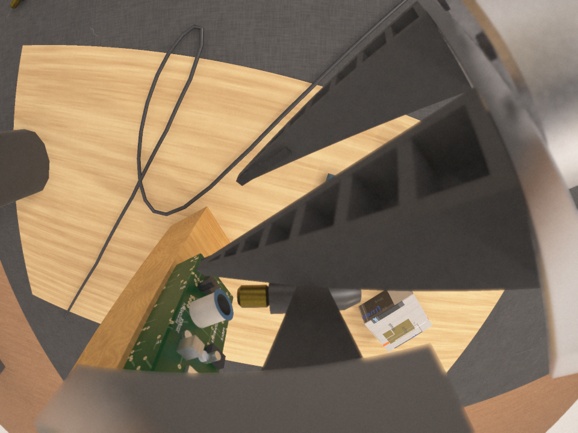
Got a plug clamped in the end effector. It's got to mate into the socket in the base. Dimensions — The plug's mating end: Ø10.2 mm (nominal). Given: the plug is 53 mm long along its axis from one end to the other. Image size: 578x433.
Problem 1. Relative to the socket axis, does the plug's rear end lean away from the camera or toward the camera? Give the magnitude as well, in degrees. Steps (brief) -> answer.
If it were straight, the plug would be seen about 66° from end-on
It's seen about 79° from end-on
Its rear end leans 79 - 66 = 13° away from the camera, so its tip points toward the camera
Answer: away, 13 degrees

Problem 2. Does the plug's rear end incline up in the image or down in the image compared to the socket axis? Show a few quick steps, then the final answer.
Tip at (238, 296)
50 mm back along its center line: (352, 291)
If it were straight, that would be at (344, 250)
The difference has a component of 42.6 px down in the image
At about 2.34 px/mm, that's 42.6 / 2.34 = 18.2 mm
Its rear end leans asin(18.2 / 50) = 21° that way, so its tip points up in the image
Answer: down

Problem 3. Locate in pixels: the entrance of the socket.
(223, 304)

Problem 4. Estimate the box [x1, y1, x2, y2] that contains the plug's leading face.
[236, 288, 239, 304]

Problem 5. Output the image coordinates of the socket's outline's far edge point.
(228, 302)

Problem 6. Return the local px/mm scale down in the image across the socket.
2.2

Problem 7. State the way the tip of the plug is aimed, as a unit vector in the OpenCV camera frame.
[-1.00, 0.04, 0.01]

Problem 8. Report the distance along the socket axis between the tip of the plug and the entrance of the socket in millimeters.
9.2 mm

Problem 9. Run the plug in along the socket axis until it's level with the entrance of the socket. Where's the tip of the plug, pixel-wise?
(221, 303)

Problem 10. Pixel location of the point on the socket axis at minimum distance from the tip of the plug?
(241, 297)

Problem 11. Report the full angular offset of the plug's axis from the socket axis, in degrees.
25 degrees
